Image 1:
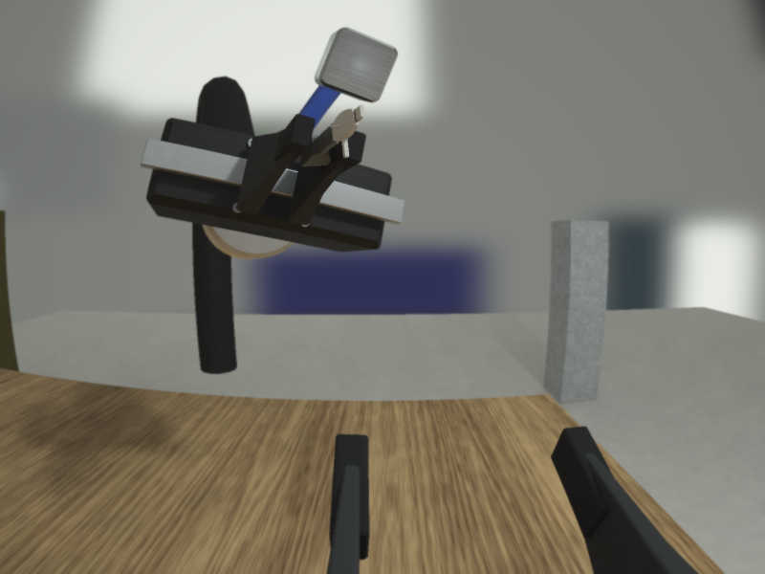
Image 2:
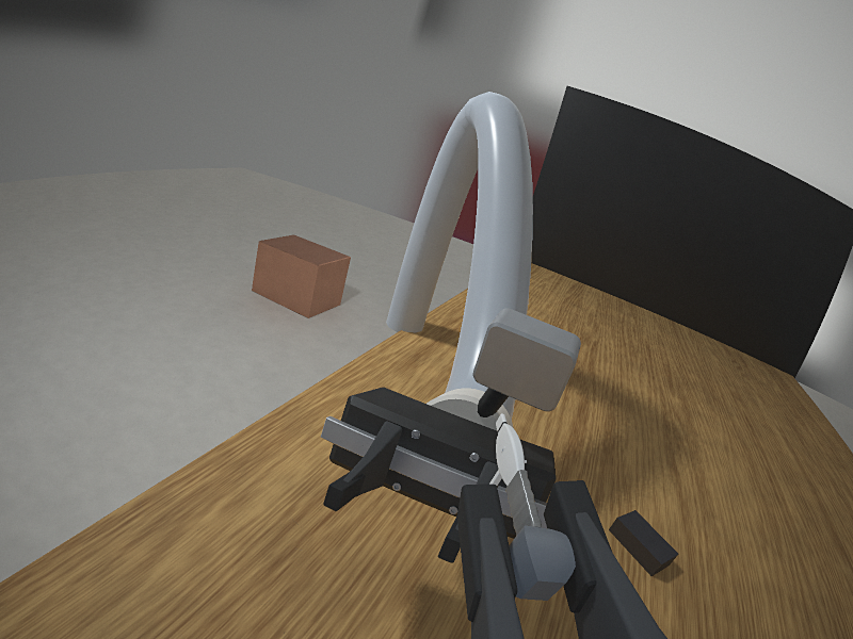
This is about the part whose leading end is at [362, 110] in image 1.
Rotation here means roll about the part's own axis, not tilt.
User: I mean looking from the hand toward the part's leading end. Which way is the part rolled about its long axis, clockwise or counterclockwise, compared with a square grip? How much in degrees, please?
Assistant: clockwise, 17°
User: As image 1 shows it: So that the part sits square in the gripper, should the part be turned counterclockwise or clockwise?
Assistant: clockwise
